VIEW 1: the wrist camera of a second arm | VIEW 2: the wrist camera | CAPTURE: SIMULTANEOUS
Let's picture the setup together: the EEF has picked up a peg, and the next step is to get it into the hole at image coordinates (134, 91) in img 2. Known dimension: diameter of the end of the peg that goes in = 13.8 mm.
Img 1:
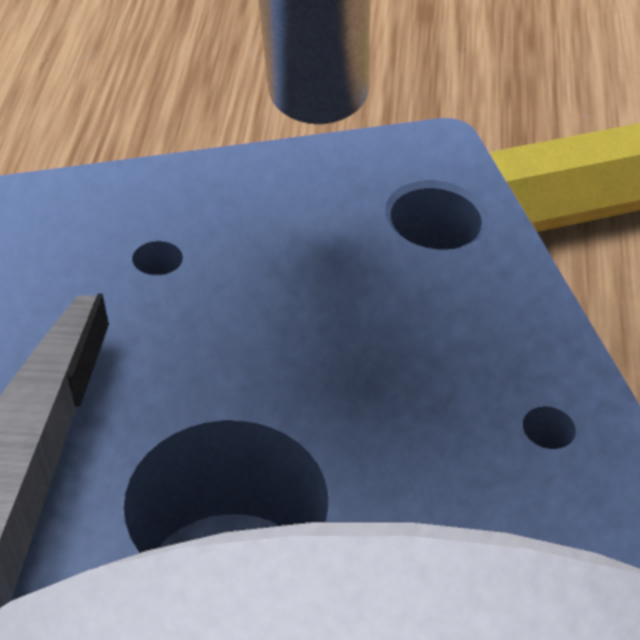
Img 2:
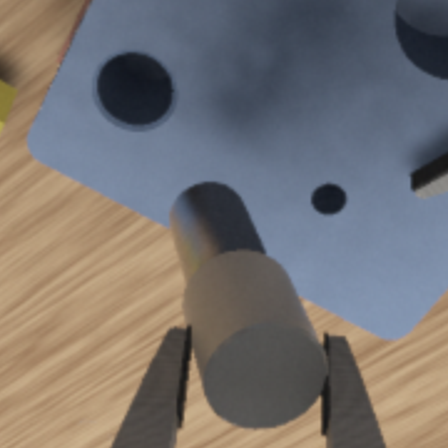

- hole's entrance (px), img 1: (436, 213)
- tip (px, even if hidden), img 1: (319, 91)
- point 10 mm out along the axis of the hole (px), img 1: (445, 163)
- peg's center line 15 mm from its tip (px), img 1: (315, 10)
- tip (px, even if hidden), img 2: (206, 215)
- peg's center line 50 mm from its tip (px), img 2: (261, 365)
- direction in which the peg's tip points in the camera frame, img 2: [-0.18, -0.54, 0.82]
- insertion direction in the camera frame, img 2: [0.04, -0.63, 0.77]
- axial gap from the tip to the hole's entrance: 23.0 mm
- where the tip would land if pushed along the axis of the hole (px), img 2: (215, 154)
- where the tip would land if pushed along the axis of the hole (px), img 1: (312, 218)
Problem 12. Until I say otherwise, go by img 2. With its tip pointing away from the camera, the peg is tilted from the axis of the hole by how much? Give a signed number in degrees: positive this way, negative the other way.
9
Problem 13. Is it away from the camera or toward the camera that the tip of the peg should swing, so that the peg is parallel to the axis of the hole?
toward
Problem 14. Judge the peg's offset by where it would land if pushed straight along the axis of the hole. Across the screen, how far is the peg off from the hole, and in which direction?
17.3 mm to the right
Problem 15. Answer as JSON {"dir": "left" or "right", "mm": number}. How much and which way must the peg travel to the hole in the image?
{"dir": "left", "mm": 17.3}
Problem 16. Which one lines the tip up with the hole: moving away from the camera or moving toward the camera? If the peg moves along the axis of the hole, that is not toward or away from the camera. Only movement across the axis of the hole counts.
toward
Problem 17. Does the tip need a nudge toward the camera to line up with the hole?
yes
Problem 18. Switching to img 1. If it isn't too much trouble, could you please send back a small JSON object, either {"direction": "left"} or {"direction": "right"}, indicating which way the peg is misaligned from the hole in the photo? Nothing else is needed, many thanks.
{"direction": "left"}
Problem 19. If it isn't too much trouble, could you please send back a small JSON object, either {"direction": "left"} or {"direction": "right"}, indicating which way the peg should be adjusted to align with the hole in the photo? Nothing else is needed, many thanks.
{"direction": "right"}
